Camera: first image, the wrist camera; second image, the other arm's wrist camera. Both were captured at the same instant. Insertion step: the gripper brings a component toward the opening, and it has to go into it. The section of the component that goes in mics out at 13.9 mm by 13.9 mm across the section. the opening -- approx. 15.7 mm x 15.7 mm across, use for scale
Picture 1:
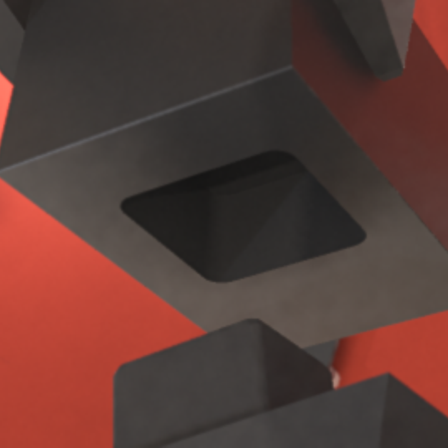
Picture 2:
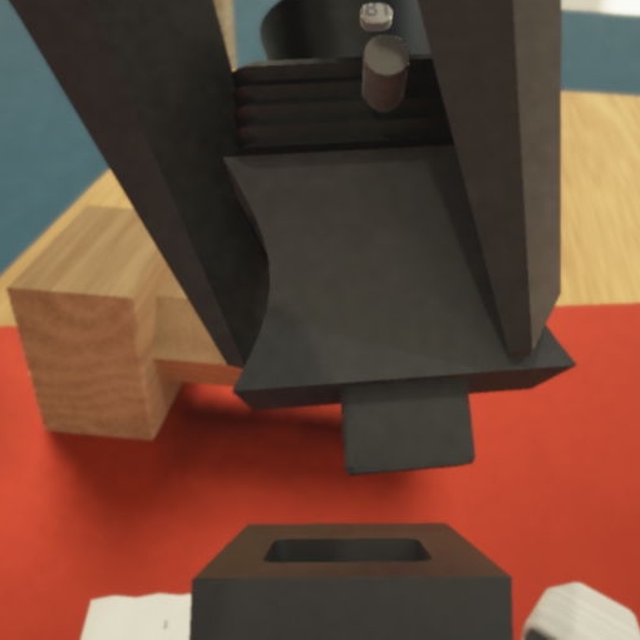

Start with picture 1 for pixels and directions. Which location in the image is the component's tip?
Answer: [225, 367]
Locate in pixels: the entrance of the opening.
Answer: [246, 222]
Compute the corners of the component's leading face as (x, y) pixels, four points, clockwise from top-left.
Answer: [114, 366], [254, 315], [329, 367], [200, 411]
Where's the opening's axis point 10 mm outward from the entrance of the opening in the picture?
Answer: [243, 338]
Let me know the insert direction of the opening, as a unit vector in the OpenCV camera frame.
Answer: [-0.03, -0.72, 0.69]
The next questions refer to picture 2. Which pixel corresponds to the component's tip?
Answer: [407, 470]
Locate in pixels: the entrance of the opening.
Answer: [347, 549]
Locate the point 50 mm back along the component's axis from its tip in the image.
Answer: [372, 73]
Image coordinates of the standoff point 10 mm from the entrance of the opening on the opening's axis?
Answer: [348, 448]
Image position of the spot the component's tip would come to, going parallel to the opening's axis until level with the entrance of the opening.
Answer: [407, 537]
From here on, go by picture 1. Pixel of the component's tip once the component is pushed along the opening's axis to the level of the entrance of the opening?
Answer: [228, 286]
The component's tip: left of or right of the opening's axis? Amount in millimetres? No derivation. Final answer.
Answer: left, 1.4 mm
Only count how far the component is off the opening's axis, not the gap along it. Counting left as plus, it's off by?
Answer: 1.4 mm
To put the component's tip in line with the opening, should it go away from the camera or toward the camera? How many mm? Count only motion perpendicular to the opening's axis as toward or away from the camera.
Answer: toward, 10.8 mm
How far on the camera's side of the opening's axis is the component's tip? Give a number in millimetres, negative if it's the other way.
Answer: -10.8
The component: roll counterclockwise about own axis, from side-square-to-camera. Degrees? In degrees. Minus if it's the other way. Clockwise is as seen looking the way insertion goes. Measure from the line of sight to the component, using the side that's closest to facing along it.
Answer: 29
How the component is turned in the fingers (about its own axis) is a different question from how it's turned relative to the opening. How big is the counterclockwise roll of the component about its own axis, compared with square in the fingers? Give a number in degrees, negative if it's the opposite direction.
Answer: 31
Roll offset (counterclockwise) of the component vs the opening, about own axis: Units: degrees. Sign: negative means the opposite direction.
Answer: 0
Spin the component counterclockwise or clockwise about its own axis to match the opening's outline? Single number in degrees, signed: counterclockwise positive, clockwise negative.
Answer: 0
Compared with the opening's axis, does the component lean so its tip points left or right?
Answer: left
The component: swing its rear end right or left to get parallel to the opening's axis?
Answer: left
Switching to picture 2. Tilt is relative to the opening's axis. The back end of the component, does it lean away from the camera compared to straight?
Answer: Yes
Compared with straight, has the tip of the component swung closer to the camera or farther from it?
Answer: closer
